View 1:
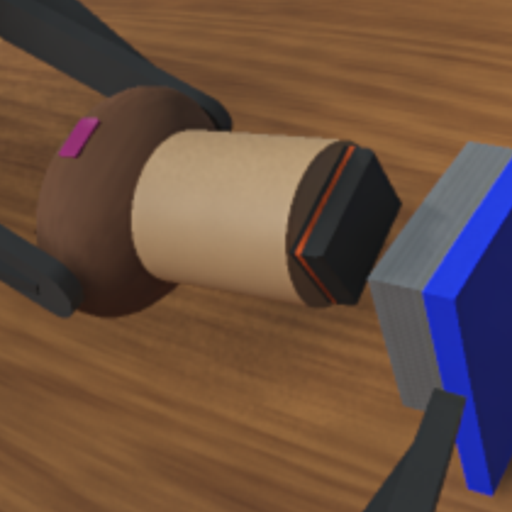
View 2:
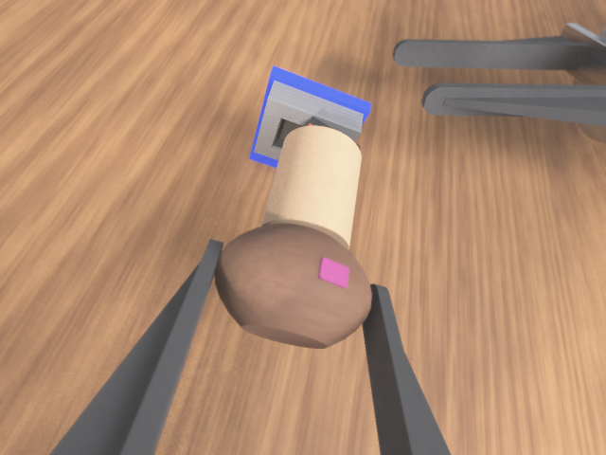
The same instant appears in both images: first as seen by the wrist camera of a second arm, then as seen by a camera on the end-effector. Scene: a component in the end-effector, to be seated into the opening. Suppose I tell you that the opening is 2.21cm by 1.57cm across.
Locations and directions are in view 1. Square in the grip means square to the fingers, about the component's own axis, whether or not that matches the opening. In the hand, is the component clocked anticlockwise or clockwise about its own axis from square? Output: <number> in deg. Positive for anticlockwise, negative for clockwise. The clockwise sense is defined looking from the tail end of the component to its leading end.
-16

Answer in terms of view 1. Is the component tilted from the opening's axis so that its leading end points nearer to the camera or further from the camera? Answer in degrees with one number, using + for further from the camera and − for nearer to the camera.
-2

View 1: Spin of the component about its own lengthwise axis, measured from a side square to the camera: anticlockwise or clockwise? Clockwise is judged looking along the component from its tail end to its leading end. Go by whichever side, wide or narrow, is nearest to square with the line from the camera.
anticlockwise

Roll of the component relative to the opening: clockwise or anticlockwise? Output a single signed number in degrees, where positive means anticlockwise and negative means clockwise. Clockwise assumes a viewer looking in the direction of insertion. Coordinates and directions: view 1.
-16

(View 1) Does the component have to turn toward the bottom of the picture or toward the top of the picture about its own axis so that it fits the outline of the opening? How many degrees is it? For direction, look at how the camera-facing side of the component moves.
16 degrees up

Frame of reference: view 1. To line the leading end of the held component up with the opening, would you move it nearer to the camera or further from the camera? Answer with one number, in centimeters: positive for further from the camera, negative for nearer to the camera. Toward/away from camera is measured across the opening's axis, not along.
1.32

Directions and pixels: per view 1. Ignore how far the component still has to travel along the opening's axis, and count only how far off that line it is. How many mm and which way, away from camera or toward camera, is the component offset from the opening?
13.2 mm toward the camera.
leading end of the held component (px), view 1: [365, 228]
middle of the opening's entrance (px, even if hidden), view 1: [434, 271]
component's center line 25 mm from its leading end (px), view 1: [248, 213]
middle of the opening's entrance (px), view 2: [303, 143]
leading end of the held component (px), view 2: [324, 141]
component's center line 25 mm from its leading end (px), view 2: [313, 198]
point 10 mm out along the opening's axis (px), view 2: [299, 161]
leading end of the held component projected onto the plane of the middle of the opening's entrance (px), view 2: [327, 125]
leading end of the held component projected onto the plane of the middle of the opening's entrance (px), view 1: [407, 236]
